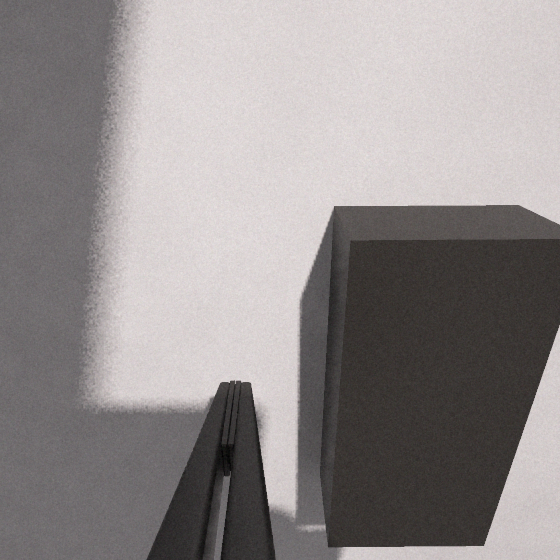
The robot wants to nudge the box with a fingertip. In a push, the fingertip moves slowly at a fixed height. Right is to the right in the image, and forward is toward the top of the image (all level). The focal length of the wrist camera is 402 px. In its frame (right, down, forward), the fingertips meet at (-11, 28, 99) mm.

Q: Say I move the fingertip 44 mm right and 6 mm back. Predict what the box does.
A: It slides along with almost no turn.
